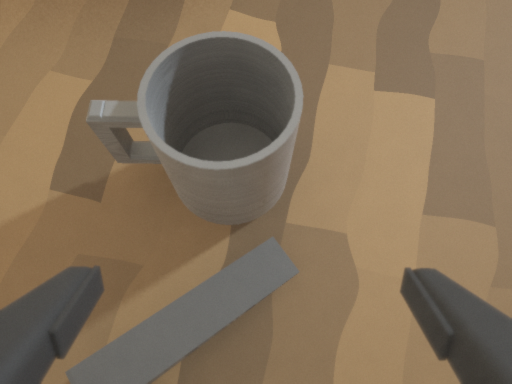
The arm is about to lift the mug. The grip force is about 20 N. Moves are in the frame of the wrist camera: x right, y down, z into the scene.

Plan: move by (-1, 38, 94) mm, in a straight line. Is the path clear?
No

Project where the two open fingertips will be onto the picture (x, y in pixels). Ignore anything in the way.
(175, 306) and (329, 307)

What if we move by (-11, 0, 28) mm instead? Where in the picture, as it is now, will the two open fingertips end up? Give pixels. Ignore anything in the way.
(104, 258) and (337, 260)

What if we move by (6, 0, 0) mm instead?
(125, 277) and (424, 279)

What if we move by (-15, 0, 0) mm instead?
(49, 277) and (348, 279)

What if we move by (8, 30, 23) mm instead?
(154, 349) and (397, 350)
